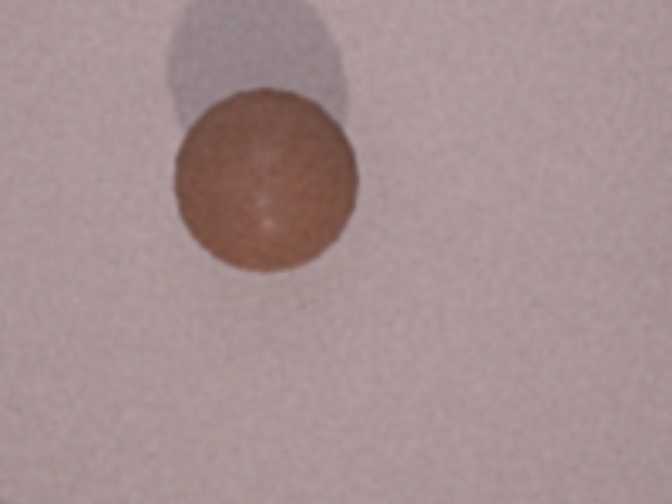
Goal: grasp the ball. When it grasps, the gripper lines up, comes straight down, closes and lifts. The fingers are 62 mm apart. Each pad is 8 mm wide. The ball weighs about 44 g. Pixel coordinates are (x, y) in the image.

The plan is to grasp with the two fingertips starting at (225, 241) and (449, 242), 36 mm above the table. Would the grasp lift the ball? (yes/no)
no
